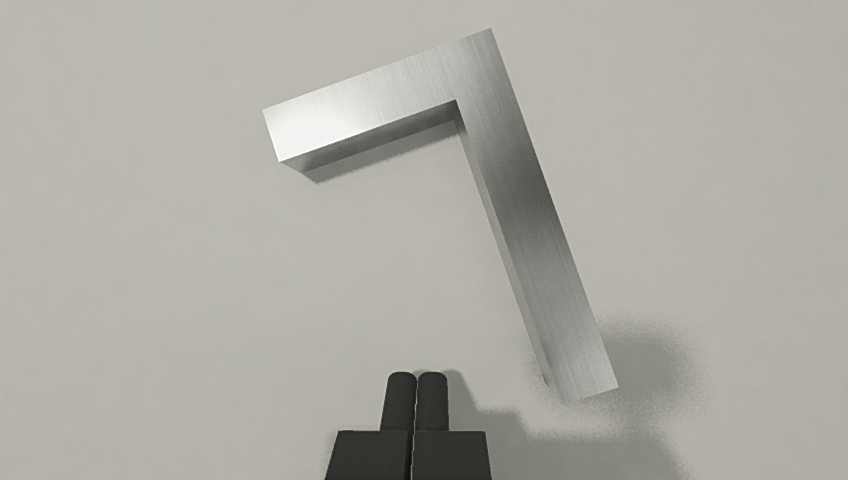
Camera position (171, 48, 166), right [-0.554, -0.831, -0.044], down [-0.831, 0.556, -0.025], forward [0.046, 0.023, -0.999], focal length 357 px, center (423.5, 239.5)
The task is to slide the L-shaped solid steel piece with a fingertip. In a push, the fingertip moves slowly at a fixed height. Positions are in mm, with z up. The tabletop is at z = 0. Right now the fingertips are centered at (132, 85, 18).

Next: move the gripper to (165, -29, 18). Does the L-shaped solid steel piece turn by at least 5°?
Yes.
